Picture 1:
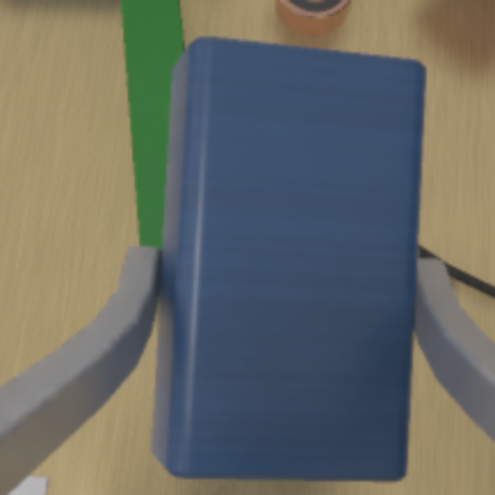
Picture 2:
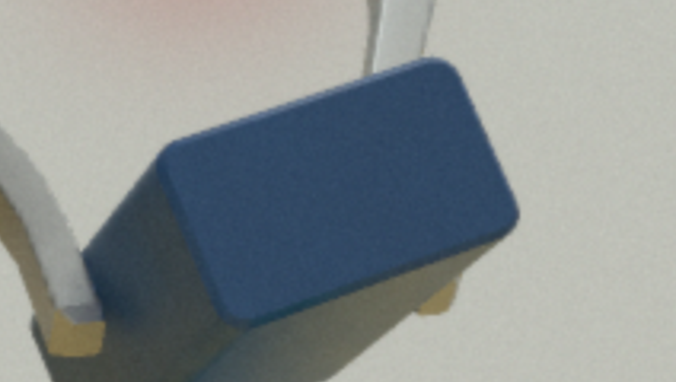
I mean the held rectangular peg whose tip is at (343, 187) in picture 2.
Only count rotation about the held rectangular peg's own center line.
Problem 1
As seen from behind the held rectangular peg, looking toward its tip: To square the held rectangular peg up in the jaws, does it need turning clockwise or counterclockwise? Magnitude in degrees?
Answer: counterclockwise, 13 degrees
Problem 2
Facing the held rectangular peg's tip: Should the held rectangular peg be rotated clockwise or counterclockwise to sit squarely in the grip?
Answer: clockwise
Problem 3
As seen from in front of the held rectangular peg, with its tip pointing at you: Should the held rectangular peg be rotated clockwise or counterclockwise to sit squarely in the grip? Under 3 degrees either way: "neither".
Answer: clockwise
